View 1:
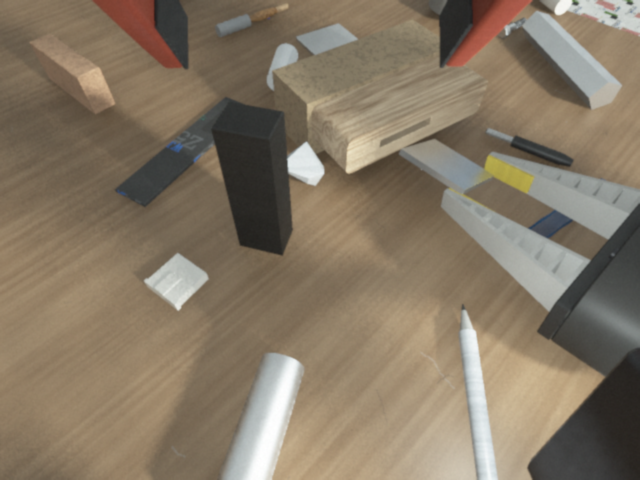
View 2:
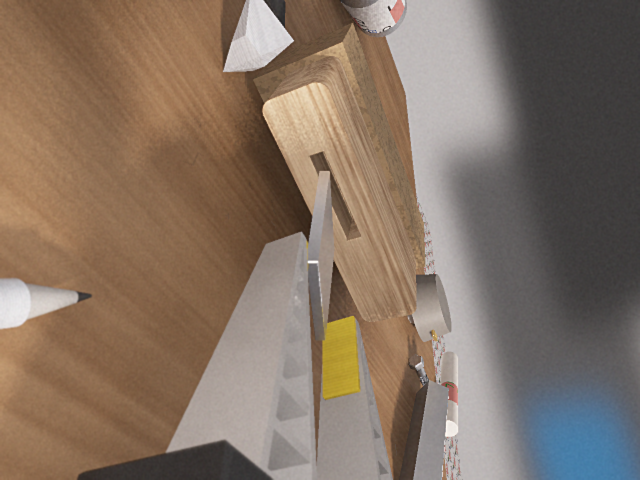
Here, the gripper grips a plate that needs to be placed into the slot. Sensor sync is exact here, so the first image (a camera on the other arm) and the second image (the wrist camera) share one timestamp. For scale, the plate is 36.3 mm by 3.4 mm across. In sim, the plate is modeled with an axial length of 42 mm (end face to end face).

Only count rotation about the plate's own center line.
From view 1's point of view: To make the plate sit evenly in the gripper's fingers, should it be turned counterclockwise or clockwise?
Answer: Counterclockwise
